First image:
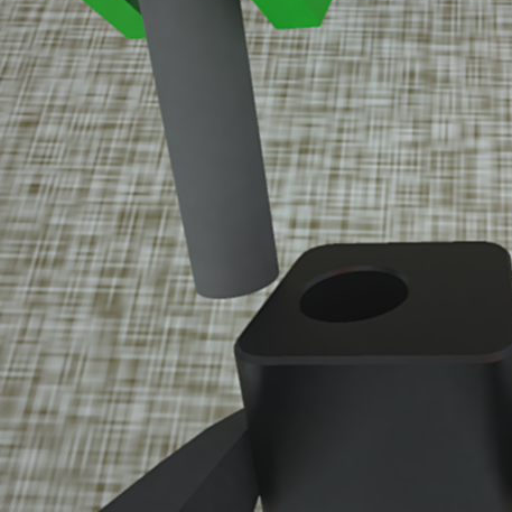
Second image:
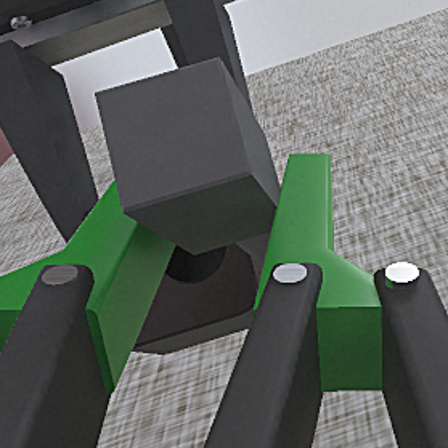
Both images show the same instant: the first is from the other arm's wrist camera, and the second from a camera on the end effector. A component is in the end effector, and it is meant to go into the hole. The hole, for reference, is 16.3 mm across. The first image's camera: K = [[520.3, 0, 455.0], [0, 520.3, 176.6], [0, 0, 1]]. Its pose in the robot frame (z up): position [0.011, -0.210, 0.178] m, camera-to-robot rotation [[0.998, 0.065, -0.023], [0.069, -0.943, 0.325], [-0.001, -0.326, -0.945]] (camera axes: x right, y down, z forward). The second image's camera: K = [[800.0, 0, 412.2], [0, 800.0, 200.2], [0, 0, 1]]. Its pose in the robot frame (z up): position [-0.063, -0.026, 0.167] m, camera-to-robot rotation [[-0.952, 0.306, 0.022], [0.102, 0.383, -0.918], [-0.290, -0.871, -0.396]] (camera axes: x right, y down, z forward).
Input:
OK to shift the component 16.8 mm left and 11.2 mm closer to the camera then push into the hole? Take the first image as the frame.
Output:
Not yet. That move goes the wrong way. Shift the component 16.8 mm right and 11.2 mm closer to the camera. Then slide it straight in.
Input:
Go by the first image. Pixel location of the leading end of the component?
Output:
(238, 279)
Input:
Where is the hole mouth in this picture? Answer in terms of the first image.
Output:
(354, 291)
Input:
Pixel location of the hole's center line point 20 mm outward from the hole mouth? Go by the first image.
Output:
(341, 164)
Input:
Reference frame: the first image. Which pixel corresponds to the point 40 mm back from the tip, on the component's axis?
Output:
(194, 20)
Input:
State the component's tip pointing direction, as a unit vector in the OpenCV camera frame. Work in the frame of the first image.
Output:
[0.03, 0.96, 0.28]
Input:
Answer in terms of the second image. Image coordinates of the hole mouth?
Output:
(189, 247)
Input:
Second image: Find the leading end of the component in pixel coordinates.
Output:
(274, 239)
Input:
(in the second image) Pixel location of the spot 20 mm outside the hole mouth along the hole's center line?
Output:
(163, 232)
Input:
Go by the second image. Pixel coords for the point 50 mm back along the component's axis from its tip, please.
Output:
(226, 189)
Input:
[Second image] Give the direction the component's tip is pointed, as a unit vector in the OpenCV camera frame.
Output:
[0.00, 0.22, 0.97]
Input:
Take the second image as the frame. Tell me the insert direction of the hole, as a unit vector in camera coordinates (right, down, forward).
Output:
[0.00, 0.22, 0.97]
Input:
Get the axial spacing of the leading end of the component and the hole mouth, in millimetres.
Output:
0.1 mm
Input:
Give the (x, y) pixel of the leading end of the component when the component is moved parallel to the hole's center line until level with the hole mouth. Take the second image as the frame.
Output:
(274, 239)
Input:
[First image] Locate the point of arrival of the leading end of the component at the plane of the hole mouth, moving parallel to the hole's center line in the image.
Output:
(238, 280)
